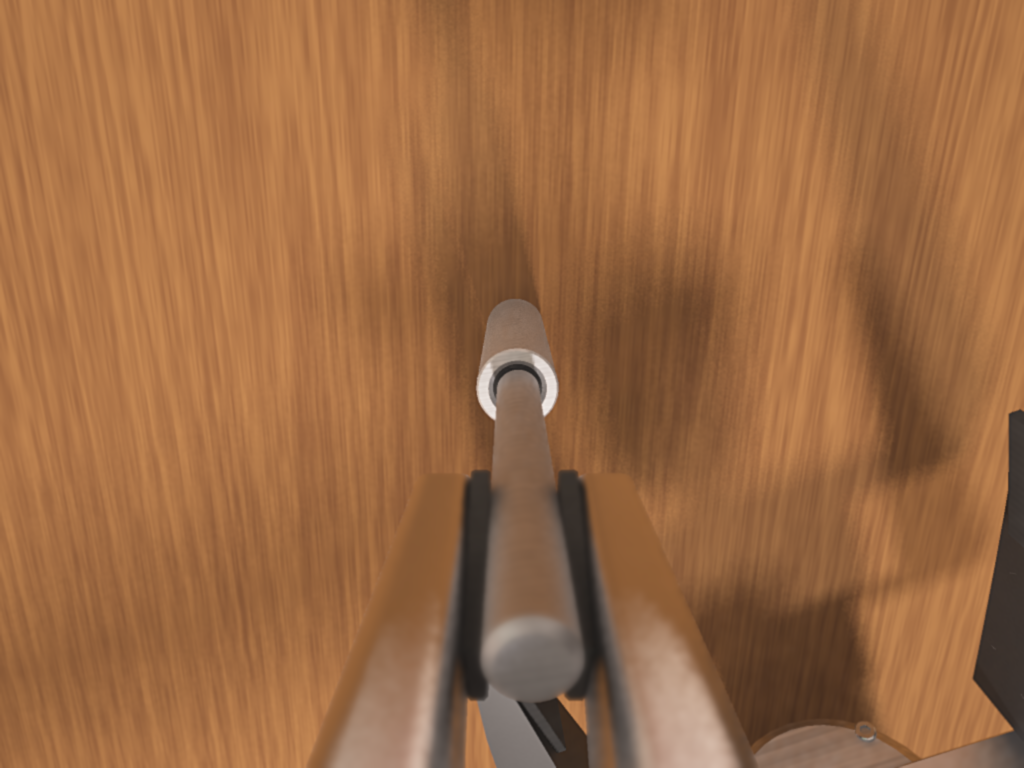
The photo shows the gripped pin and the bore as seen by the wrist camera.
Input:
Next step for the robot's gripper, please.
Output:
It's lined up and straight, so push it straight in.
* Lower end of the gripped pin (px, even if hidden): (518, 388)
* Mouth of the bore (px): (517, 389)
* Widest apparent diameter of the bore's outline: 50 px
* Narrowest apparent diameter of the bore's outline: 47 px
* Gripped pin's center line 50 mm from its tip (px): (524, 511)
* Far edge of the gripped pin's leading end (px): (518, 404)
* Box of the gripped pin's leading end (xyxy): [501, 373, 534, 404]
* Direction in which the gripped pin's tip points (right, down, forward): [0.00, -0.28, 0.96]
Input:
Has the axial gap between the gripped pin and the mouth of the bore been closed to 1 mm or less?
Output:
Yes
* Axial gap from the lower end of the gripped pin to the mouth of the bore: 0.0002 m
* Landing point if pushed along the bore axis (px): (518, 388)
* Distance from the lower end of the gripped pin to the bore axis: 0.0001 m
